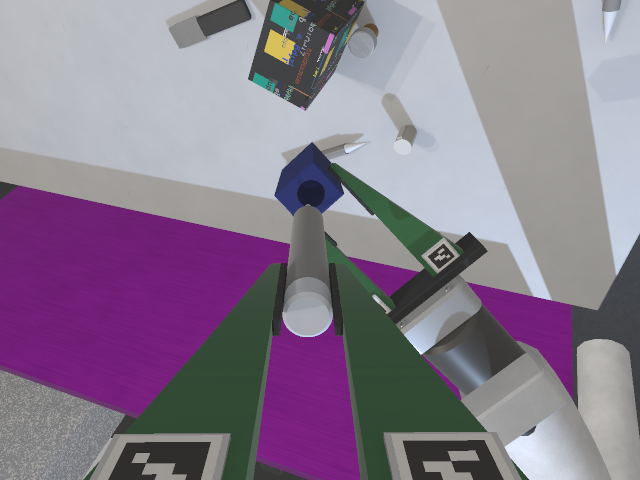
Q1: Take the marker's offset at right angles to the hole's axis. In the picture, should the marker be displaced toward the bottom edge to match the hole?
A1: No

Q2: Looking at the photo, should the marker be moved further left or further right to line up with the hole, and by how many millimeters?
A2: Further right, 1.5 mm

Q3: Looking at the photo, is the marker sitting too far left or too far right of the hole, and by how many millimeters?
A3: Too far left, 1.5 mm
